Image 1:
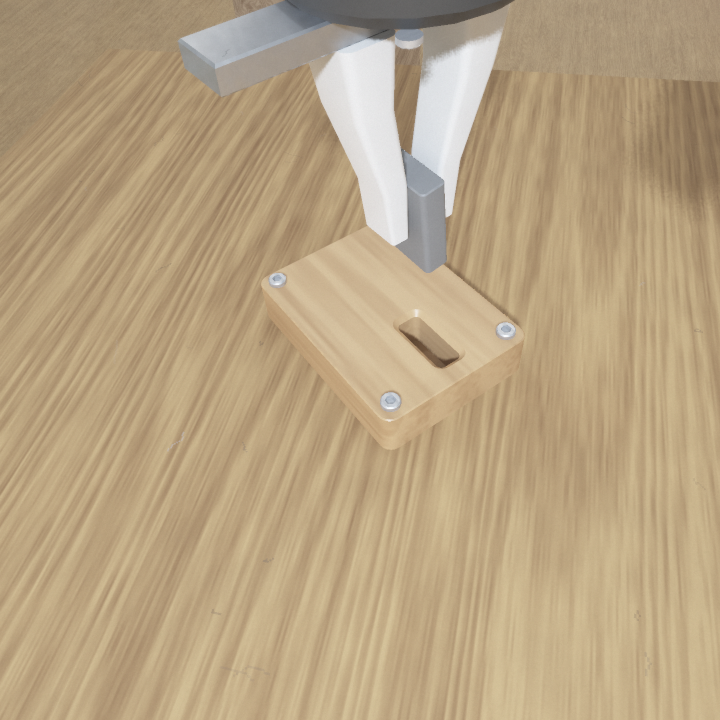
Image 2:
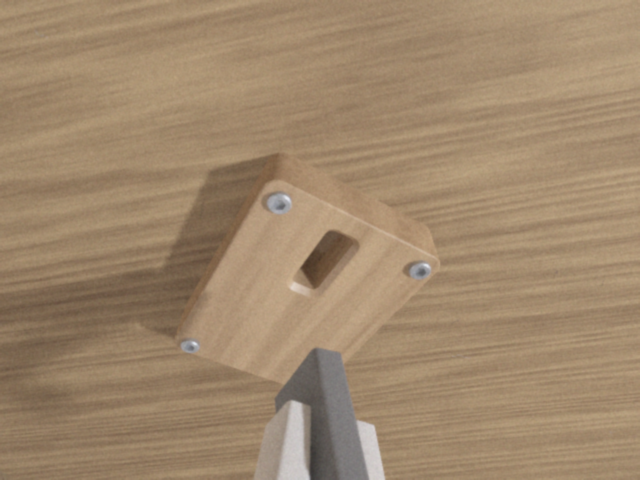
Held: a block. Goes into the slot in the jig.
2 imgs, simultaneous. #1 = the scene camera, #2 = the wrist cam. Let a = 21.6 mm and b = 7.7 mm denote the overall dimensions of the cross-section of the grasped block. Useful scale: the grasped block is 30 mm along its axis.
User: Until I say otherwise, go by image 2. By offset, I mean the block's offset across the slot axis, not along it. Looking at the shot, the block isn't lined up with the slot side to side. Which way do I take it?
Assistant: Right
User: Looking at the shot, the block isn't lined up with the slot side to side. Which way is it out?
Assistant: Left
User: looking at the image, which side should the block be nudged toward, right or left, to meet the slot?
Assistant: right
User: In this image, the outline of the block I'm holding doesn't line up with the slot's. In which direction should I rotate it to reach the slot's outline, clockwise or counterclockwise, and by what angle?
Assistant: Clockwise, 2°.
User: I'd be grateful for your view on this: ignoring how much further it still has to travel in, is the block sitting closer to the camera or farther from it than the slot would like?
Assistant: farther
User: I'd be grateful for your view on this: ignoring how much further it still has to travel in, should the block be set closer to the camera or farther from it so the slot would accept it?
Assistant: closer
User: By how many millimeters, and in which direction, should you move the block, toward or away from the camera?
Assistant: 7 mm toward the camera
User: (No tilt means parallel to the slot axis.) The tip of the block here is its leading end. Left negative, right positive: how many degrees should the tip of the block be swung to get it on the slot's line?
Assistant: 9°
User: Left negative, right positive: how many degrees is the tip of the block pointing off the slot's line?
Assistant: -9°
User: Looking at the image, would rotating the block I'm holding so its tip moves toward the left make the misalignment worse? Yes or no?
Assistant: Yes
